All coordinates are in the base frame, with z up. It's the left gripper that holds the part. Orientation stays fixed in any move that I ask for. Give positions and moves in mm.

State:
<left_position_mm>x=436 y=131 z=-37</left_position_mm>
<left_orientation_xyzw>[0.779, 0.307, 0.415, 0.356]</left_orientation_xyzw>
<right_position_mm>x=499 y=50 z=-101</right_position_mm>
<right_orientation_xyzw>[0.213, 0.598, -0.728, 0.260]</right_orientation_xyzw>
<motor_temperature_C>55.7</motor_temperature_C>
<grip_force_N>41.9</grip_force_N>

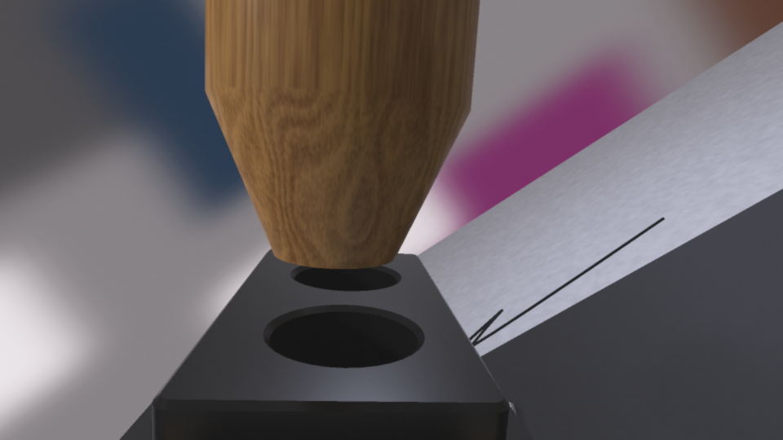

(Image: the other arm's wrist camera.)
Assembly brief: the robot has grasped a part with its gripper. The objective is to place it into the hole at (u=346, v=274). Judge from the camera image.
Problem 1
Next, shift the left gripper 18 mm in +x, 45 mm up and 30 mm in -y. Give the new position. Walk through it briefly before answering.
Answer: Now at x=436 y=131 z=-37
Move by x=18 y=-30 z=45
x: 436 + 18 = 454
y: 131 - 30 = 101
z: -37 + 45 = 8
Final answer: x=454 y=101 z=8
